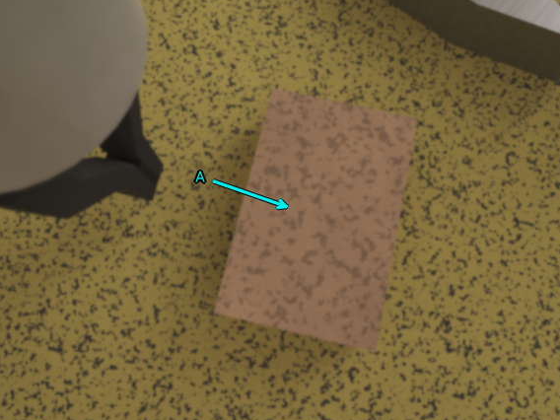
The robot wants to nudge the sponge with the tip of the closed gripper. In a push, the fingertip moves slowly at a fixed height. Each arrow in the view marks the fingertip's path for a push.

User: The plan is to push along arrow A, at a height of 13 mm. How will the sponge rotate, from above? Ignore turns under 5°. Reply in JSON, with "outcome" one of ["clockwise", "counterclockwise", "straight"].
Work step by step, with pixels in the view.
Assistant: The push goes from (214, 181) to (286, 206).
In the view, it goes mostly right.
The center of mass is at (318, 217).
The push's line passes through the center of mass.
Pushing right, through the center of mass, slides it with almost no turn.
Answer: {"outcome": "straight"}
